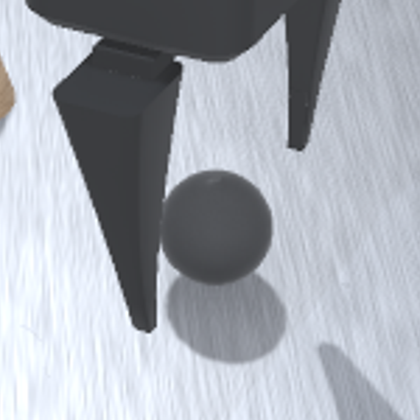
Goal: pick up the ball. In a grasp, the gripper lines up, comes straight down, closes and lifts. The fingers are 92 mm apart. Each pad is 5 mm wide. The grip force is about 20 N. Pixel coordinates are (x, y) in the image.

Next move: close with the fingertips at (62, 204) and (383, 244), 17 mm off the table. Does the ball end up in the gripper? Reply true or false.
true
